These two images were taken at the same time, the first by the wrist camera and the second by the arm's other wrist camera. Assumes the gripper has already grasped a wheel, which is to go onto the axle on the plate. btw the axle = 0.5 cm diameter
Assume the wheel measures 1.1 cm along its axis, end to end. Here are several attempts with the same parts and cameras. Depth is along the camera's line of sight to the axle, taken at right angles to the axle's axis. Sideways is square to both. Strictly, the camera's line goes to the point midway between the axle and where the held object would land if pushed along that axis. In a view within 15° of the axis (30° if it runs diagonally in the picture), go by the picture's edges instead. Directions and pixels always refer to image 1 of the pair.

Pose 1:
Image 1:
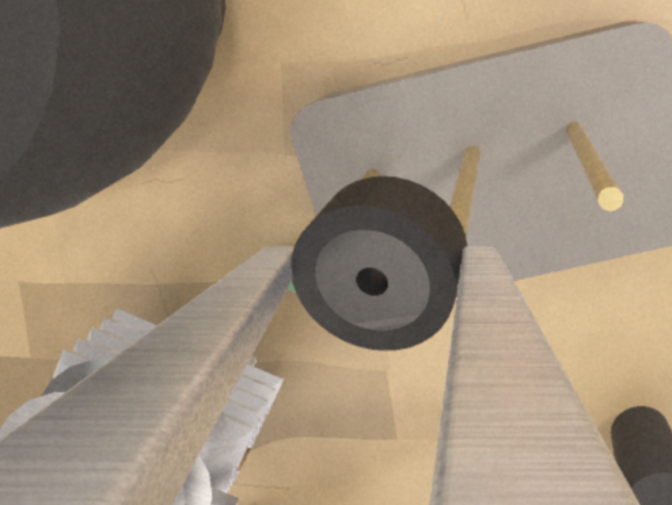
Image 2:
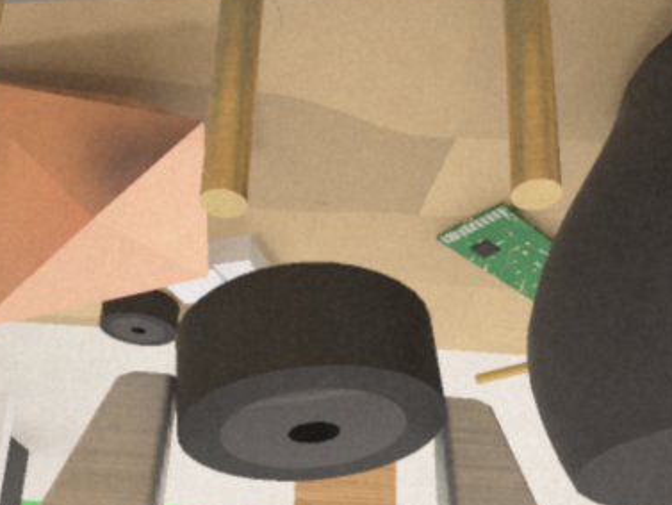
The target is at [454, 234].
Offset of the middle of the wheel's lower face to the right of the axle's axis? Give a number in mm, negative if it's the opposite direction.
-10.3

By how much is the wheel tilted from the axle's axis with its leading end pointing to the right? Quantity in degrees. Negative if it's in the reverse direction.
3.9

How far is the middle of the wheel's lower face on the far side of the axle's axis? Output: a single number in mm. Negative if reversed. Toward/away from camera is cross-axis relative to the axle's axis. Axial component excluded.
-0.7

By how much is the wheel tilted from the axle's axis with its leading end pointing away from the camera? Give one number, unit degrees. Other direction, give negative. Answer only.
-9.2

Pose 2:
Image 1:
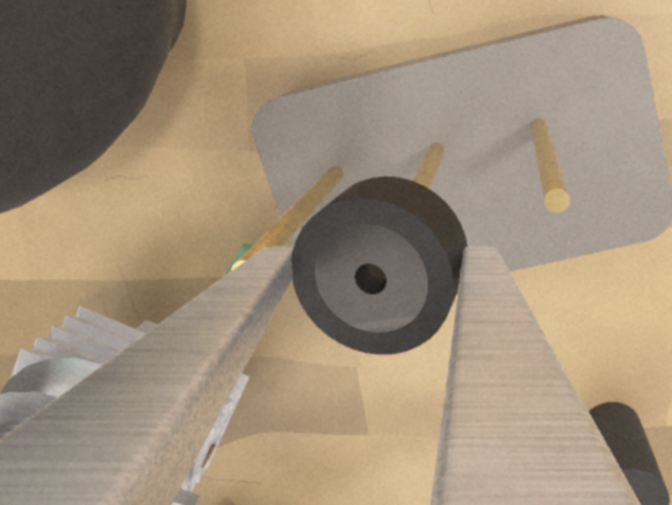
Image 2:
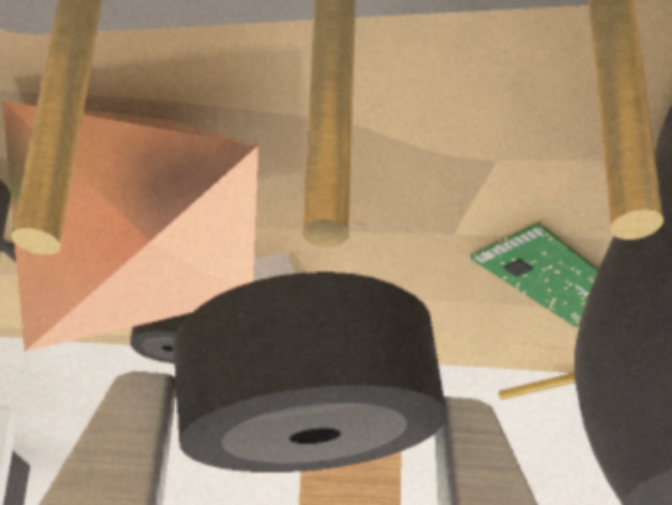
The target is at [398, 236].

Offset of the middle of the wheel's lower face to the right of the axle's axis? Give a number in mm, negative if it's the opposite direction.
0.2

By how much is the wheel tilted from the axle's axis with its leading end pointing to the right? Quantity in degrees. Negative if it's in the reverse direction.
7.8

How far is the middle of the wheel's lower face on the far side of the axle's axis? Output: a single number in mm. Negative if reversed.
-3.4

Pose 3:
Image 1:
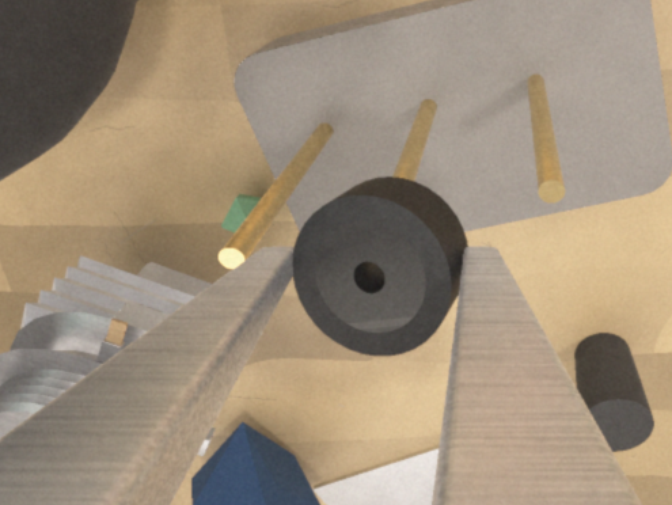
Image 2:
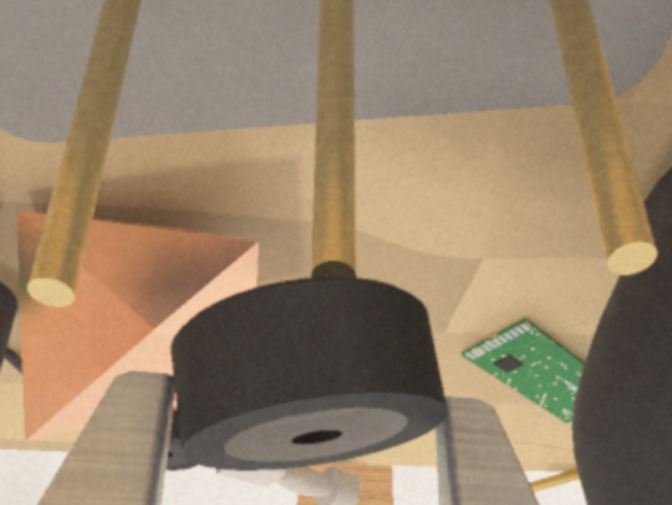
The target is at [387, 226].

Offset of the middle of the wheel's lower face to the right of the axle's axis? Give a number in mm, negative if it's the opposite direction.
3.0

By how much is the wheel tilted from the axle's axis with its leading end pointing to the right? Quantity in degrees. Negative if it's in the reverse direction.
15.1

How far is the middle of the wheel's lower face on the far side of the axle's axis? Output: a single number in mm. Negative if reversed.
-1.6

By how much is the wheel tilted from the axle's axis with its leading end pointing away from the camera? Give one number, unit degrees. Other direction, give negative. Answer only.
8.9

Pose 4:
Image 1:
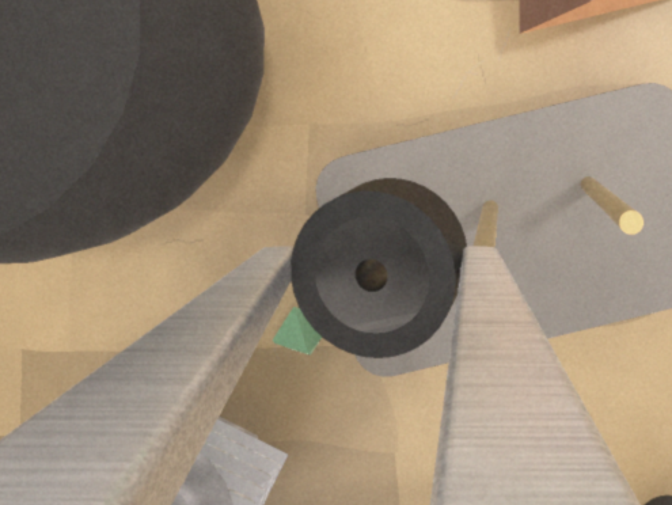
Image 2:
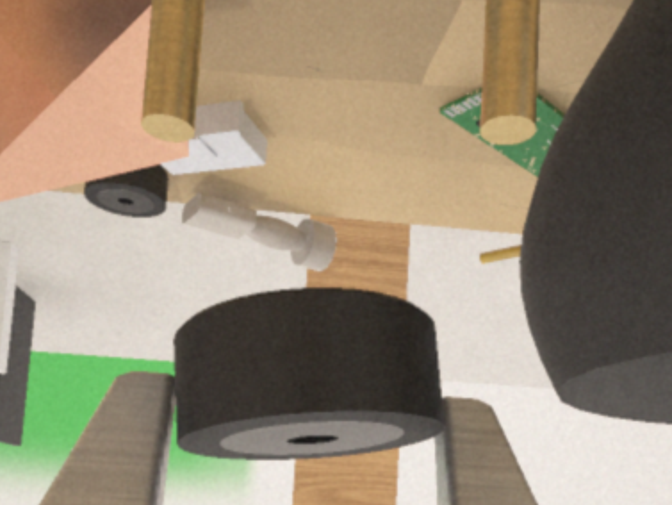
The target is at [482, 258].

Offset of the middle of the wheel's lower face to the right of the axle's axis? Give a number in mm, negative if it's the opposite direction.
-14.9

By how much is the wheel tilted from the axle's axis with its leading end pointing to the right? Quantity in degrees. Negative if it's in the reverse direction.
6.8

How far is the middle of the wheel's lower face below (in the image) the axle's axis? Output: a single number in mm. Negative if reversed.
-5.9

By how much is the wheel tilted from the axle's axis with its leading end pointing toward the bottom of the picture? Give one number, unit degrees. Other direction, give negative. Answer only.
-4.4

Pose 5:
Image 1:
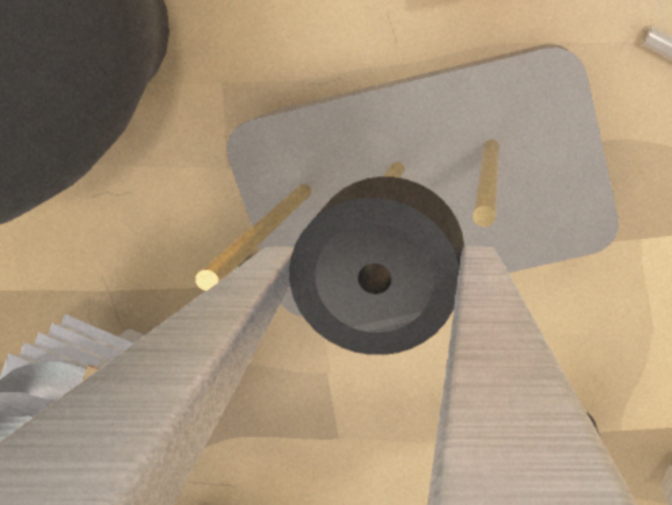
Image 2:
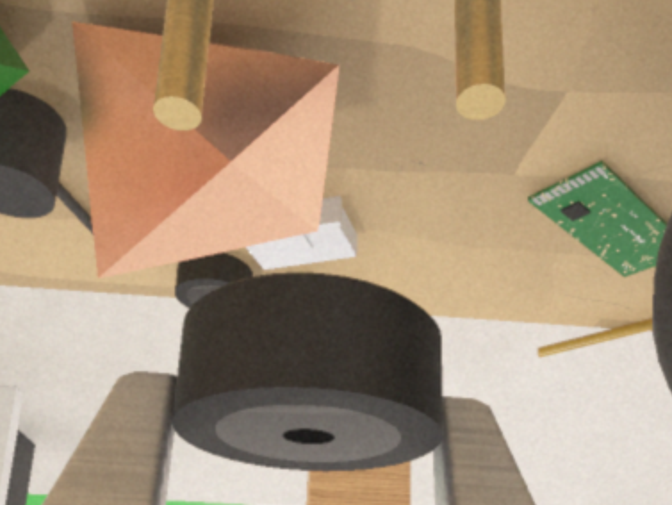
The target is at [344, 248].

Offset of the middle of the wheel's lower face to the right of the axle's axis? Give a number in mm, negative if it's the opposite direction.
7.6

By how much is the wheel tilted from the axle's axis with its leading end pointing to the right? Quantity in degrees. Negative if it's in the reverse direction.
-0.5

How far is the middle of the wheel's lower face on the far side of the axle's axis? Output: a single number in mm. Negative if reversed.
-17.1

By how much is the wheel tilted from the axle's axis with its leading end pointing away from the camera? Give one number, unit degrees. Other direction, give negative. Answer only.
-0.2
